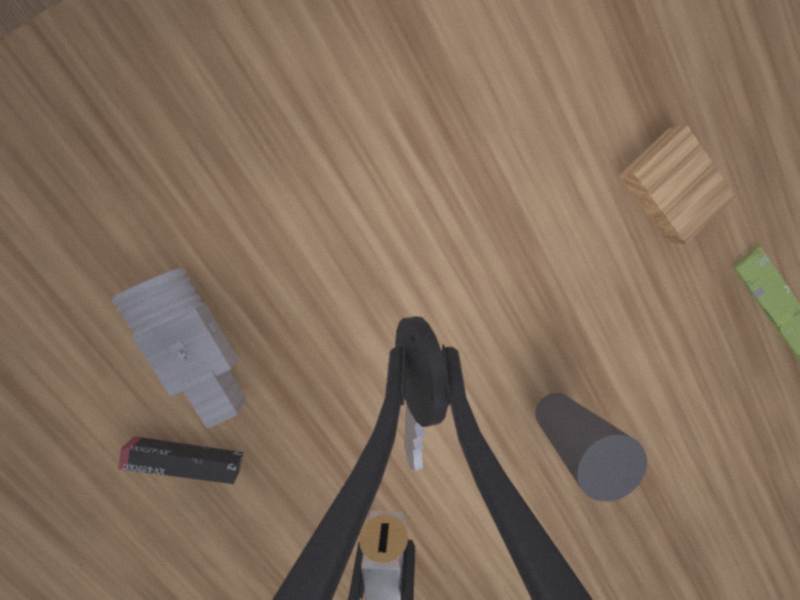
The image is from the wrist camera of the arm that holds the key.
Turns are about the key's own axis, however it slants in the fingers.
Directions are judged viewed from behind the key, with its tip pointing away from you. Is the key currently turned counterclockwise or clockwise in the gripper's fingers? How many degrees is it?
21.1° counterclockwise
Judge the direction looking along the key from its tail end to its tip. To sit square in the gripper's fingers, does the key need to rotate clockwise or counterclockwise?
clockwise
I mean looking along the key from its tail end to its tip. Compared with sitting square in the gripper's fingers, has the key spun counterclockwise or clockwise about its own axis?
counterclockwise
